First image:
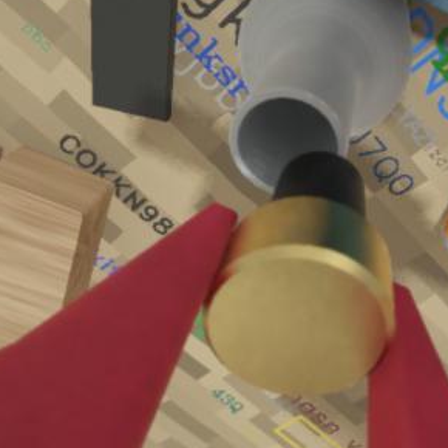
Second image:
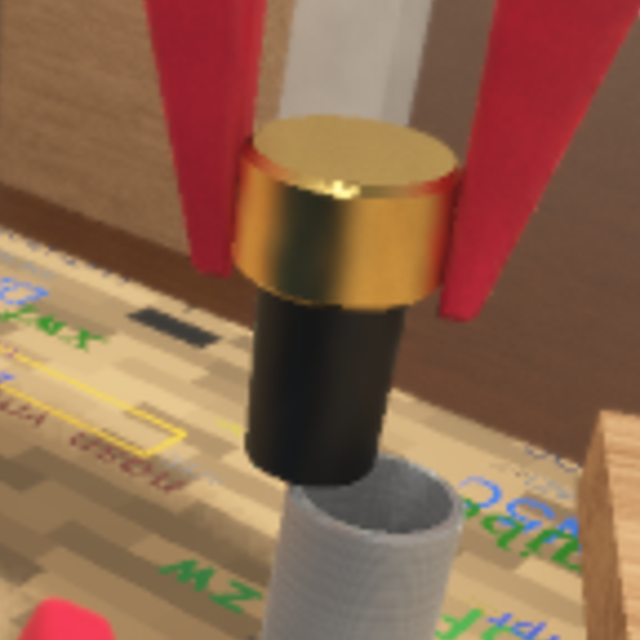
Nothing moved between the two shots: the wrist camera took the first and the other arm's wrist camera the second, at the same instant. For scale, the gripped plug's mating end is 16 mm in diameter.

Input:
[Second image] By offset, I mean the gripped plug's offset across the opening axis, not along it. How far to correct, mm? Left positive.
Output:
-8.1 mm

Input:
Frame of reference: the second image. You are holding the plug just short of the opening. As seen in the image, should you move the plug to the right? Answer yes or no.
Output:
Yes

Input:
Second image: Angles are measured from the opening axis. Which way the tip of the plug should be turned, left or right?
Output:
It should be turned to the left.

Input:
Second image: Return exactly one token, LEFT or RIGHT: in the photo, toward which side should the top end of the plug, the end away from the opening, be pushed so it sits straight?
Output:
RIGHT

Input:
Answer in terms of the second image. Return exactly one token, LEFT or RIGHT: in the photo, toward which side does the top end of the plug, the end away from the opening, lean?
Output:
LEFT

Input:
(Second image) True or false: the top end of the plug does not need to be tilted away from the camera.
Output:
False

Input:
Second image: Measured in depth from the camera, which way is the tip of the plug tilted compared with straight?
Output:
Away from the camera

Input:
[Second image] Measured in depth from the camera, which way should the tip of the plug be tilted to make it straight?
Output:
Toward the camera

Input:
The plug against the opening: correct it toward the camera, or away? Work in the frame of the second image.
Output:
toward the camera
